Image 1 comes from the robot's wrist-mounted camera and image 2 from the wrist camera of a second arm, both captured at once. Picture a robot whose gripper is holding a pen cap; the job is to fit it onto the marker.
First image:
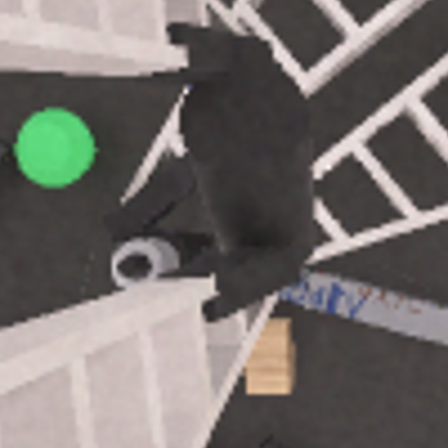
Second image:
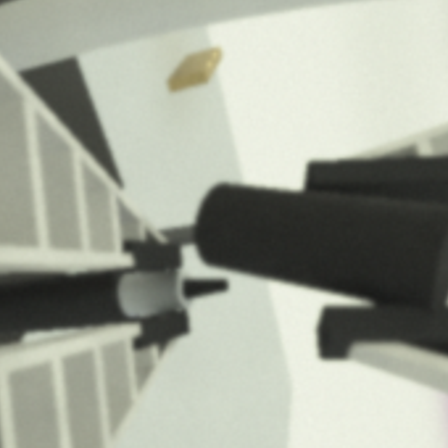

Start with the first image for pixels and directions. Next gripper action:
Swing the pen cap's rear end 21° toward the bottom of the picture, pivoting on its leading end. Shift the pen cap 22 mm left and 5 mm toward the bottom of the picture. Then guide it straight on.

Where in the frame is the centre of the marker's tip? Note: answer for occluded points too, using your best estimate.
(125, 267)

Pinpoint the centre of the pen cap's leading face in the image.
(268, 235)

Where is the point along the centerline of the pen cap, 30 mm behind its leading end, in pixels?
(248, 141)

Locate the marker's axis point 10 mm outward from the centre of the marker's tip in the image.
(111, 269)

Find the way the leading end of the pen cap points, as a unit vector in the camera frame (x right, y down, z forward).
[0.07, 0.42, 0.91]

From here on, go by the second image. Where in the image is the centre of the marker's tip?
(226, 284)

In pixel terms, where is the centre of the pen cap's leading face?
(217, 225)

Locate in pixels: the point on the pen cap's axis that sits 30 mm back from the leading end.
(401, 255)

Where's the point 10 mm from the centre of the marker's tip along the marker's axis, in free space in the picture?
(273, 279)

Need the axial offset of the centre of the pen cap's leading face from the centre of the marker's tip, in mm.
7 mm

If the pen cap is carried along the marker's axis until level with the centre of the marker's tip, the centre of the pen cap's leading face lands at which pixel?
(180, 231)

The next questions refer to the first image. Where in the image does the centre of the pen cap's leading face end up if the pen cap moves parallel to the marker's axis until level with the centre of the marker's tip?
(270, 236)

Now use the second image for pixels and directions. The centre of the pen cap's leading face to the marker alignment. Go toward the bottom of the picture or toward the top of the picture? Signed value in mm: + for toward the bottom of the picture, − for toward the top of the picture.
11

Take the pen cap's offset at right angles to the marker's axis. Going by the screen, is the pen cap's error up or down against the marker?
The error is up on the screen.
